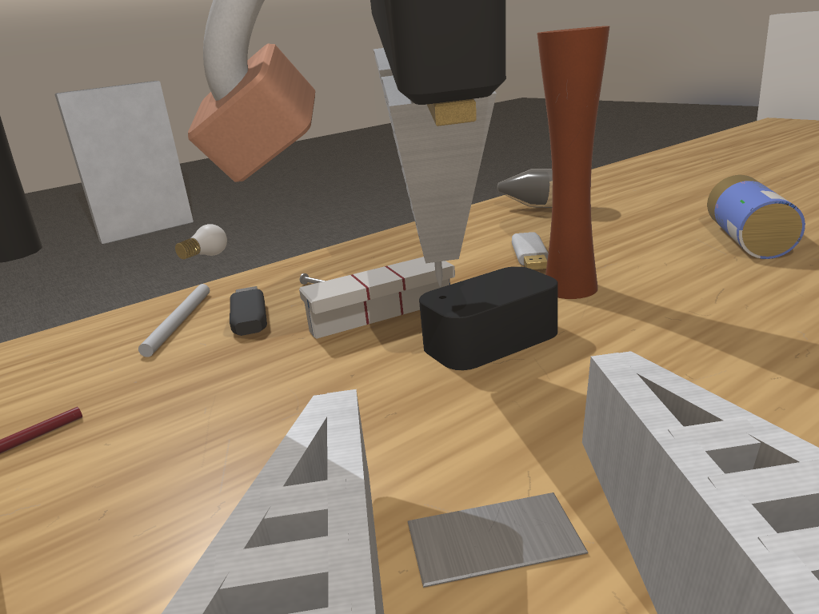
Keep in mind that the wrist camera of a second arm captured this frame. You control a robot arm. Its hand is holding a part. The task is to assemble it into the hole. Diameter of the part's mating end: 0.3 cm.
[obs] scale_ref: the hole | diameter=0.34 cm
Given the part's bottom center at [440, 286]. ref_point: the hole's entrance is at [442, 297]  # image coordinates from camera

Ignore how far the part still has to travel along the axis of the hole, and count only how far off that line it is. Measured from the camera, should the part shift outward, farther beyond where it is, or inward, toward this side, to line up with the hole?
Outward

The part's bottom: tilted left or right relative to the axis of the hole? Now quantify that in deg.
Right, 1°

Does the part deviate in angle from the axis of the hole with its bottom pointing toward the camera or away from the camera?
Toward
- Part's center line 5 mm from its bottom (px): [439, 275]
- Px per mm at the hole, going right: 2.3
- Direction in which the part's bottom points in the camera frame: [0.10, 0.99, 0.13]
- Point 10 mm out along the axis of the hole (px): [441, 276]

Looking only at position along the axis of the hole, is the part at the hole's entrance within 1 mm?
No
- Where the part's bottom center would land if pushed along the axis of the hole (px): [441, 304]
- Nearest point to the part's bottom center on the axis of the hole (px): [441, 279]
